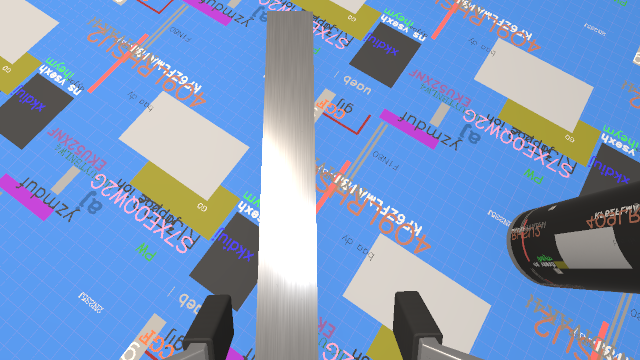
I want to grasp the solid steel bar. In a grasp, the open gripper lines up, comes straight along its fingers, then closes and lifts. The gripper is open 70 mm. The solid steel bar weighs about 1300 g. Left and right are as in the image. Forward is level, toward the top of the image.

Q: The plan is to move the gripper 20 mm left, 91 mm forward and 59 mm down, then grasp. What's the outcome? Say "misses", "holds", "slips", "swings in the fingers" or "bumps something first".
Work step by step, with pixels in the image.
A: Open fingertips: [235, 161] and [335, 160]
Their height above the table: 12 mm
Way in: clear.
The fingers overlap it by 14 mm from their tips.
Width at the pads: 35 mm
Once gripped, the pads press on it head-on.
Weight: about 1300 g
Center of mass: [289, 164]
The pads can hold that.
Answer: holds

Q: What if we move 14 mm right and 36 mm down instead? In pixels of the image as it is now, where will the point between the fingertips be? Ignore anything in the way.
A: [338, 304]

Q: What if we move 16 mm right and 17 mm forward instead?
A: [348, 273]
